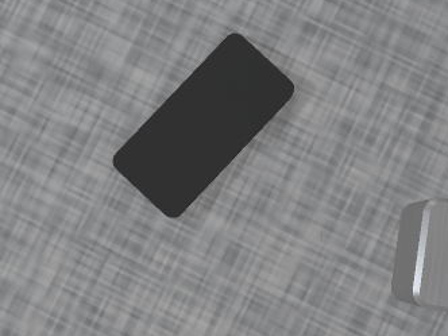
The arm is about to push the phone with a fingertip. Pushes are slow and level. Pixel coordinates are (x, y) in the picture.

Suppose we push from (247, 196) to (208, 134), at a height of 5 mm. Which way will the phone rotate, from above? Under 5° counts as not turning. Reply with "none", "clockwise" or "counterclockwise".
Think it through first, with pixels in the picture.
In the picture, it goes mostly up.
The center of mass is at (203, 125).
The push's line passes through the center of mass.
Pushing up, through the center of mass, slides it with almost no turn.
Answer: none
